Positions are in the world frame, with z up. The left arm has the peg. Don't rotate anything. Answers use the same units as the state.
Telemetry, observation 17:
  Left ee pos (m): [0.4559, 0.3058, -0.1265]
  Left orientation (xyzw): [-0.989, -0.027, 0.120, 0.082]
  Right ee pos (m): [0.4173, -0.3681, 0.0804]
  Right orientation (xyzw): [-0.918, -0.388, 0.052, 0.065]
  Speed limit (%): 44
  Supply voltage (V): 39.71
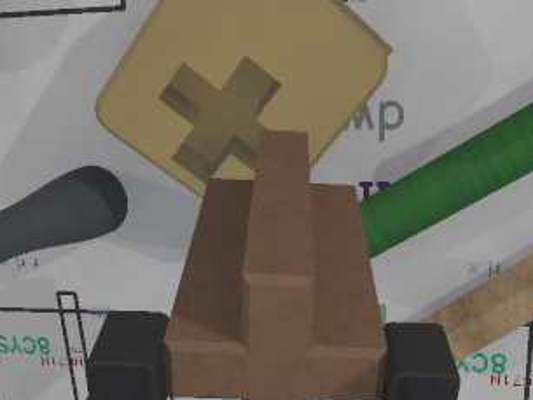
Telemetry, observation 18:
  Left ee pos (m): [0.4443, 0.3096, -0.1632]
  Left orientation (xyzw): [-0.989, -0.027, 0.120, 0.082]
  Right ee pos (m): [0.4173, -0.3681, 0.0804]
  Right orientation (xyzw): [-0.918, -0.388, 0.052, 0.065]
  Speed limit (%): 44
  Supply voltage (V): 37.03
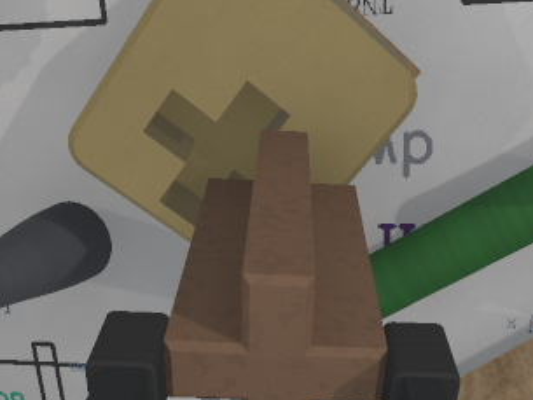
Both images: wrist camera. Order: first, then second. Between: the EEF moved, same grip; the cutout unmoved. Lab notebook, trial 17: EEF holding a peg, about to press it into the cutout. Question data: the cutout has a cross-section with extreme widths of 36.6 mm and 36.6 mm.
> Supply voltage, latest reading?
37.03 V
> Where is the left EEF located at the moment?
[0.4443, 0.3096, -0.1632]
